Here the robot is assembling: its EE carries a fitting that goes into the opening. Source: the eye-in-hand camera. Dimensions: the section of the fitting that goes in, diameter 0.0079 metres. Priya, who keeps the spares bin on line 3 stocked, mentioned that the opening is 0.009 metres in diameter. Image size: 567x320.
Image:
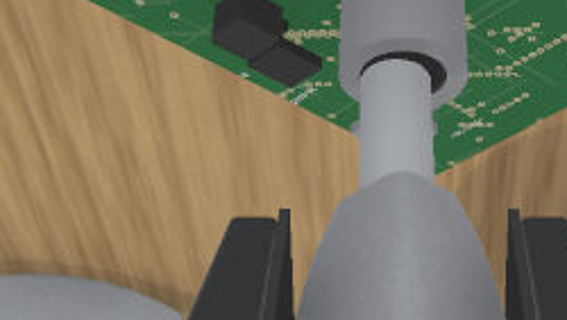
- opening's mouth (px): [403, 76]
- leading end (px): [395, 78]
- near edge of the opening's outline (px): [403, 53]
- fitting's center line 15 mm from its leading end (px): [397, 201]
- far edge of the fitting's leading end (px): [395, 98]
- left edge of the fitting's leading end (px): [360, 79]
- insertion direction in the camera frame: [0.00, -0.73, 0.68]
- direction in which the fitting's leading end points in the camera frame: [-0.01, -0.73, 0.68]
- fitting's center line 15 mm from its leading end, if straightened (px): [395, 201]
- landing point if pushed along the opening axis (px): [395, 68]
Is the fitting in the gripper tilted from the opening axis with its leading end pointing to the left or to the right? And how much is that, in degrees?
0.5 degrees left
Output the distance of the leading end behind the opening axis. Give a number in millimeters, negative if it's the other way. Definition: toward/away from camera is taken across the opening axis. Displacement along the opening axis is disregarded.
-1.6
